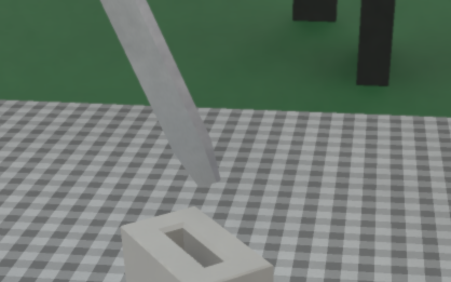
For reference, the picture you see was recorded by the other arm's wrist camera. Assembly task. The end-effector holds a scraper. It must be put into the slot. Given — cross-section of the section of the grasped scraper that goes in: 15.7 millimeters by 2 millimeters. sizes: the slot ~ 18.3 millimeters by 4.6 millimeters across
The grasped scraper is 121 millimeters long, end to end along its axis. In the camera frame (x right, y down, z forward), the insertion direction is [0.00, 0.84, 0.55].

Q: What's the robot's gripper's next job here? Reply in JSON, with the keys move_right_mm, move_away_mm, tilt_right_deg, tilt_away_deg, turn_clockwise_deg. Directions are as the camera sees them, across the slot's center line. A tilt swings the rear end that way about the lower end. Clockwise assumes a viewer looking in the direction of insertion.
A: {"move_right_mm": -3.7, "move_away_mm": -2.1, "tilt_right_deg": 23, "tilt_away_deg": -18, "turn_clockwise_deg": 0}
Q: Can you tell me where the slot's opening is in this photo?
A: (193, 243)
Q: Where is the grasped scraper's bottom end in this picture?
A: (209, 183)
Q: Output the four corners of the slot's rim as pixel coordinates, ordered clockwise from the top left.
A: (163, 229), (182, 224), (225, 258), (205, 264)
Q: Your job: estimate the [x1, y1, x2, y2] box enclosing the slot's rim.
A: [163, 224, 225, 264]
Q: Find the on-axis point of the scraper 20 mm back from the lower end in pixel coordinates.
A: (164, 89)
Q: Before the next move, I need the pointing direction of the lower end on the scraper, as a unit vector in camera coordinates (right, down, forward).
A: [0.42, 0.87, 0.27]
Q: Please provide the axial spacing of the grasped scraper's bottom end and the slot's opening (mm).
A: 12.4
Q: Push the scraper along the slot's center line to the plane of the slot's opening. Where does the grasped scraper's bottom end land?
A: (211, 238)
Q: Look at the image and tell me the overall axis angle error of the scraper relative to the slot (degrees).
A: 29
